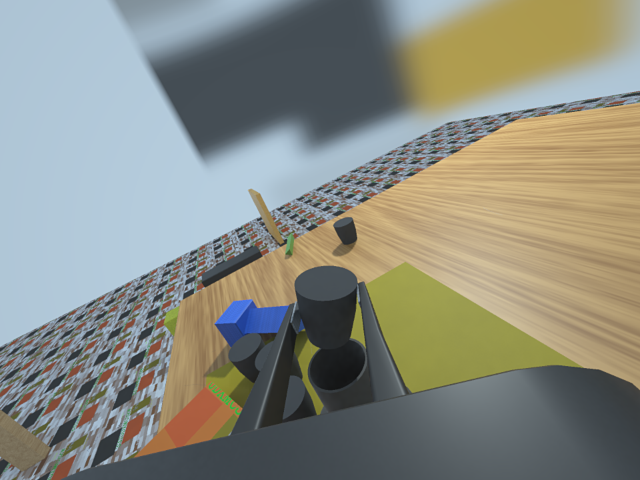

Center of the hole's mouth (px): (337, 362)
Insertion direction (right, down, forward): [0.36, 0.85, 0.38]
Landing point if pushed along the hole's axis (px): (335, 344)
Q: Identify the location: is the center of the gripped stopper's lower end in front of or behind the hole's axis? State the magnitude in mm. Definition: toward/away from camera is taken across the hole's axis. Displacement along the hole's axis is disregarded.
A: Behind, 12.2 mm
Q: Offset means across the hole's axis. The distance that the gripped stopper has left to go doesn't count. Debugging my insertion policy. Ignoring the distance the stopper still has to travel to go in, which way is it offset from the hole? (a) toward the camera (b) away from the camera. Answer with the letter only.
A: b
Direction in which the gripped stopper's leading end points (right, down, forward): [0.06, 0.91, 0.41]
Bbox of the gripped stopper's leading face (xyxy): [307, 317, 351, 349]
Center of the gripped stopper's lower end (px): (329, 332)
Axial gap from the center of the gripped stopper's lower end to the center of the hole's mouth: 9.3 mm
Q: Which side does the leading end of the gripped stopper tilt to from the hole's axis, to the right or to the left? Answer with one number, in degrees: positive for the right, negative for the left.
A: -17
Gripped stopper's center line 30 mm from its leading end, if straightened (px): (308, 289)
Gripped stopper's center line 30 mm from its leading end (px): (326, 286)
